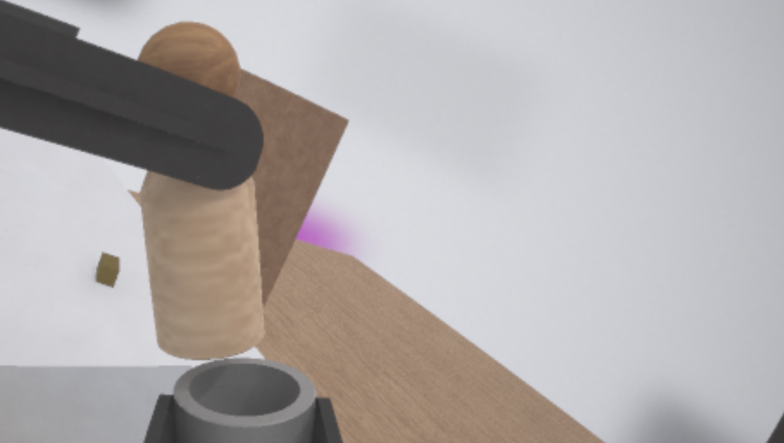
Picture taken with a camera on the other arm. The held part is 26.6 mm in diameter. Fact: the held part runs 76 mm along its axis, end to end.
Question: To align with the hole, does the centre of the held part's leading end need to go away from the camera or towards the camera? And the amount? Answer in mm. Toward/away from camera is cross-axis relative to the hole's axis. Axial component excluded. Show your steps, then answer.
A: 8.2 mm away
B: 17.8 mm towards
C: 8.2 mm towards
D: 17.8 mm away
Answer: Leading end at [210, 337], hole at [244, 387]
Gap along the axis ≈ 9.5 mm
Pushed straight in, it lands at [210, 372]
Its miss has a component of 15.4 px away from the camera
Scale that way ≈ 1.87 px/mm
Offset = 15.4 / 1.87 = 8.2 mm
Answer: C
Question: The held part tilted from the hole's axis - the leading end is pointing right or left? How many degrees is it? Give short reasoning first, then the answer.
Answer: Leading end at [210, 337]
50 mm back along its center line: [192, 133]
If it were straight, that would be at [210, 132]
The difference has a component of 18.4 px left
At about 4.38 px/mm, that's 18.4 / 4.38 = 4.2 mm
Its back end leans asin(4.2 / 50) = 5° that way, so its leading end points right
Answer: 5 deg right
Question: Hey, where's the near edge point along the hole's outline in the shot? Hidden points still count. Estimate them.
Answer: [246, 416]
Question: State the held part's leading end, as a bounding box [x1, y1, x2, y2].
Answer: [159, 319, 261, 360]
